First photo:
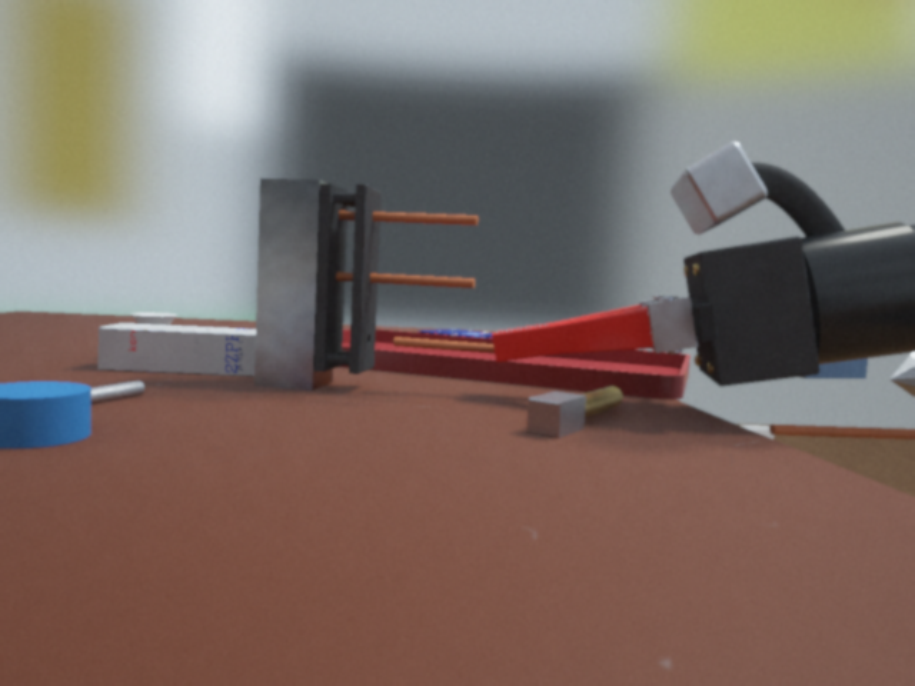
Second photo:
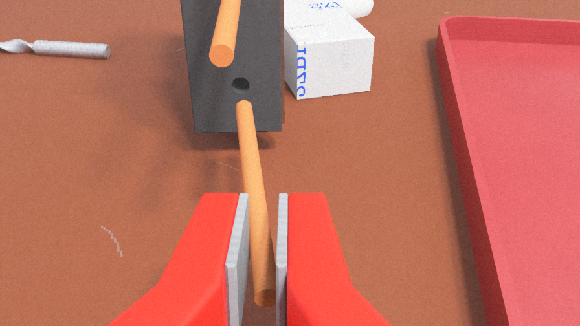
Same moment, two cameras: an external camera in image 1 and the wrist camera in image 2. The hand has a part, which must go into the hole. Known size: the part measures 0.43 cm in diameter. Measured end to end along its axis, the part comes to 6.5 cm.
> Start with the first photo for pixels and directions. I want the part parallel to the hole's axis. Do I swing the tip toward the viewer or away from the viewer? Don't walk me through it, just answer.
Away
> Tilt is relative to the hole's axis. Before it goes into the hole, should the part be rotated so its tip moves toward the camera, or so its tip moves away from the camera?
It should be rotated so its tip moves away from the camera.
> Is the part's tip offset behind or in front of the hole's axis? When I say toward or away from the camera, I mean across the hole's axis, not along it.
Behind
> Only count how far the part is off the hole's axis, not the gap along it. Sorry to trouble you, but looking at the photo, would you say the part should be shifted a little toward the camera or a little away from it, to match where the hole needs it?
toward
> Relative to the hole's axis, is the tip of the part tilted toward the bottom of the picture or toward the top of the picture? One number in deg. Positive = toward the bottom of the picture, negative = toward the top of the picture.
-1
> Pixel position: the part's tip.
(394, 341)
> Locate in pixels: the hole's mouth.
(369, 339)
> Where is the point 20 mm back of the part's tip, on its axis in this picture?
(436, 344)
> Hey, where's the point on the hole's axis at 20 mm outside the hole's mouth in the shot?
(410, 341)
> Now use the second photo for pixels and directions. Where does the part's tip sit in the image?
(243, 107)
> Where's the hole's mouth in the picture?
(240, 85)
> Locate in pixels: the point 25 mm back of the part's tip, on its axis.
(250, 161)
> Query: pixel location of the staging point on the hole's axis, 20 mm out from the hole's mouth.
(237, 120)
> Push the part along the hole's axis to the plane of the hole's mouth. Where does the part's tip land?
(245, 87)
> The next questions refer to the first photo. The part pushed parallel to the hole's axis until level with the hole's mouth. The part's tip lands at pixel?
(369, 340)
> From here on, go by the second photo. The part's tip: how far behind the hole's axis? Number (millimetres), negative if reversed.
0
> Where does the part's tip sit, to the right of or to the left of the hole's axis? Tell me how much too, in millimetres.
1 mm right
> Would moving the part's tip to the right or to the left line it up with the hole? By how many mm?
1 mm left
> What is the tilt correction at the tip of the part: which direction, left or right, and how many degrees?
Right, 5°
